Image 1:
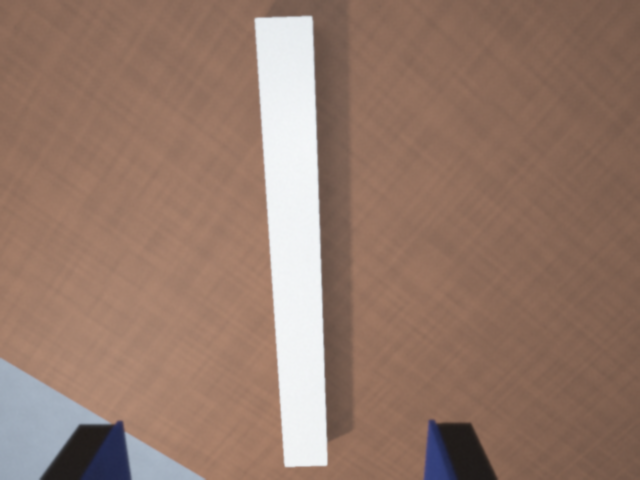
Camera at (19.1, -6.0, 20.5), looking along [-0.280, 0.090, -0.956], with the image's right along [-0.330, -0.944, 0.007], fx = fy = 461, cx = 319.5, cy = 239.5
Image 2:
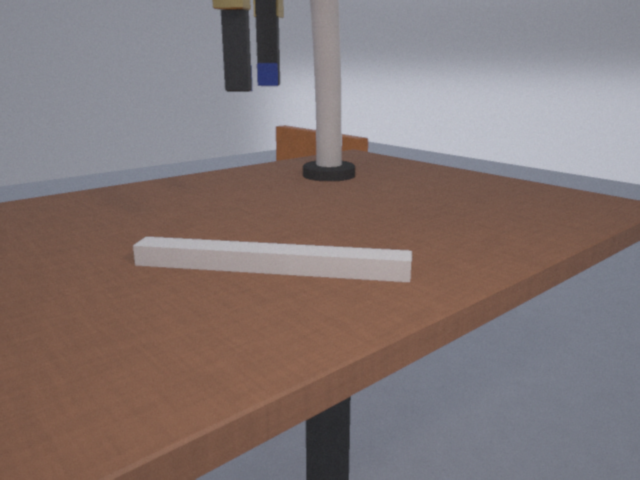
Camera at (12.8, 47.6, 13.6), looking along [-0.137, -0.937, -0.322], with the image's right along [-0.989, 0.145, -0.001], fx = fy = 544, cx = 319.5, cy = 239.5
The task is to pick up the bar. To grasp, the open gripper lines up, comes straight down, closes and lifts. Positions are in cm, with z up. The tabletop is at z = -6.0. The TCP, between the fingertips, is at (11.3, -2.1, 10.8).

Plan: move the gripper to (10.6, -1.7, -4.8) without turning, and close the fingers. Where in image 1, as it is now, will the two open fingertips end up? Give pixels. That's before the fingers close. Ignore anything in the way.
(231, 267) and (361, 267)

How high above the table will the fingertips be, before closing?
1.2 cm

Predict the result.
It's held firmly, and lifts cleanly.
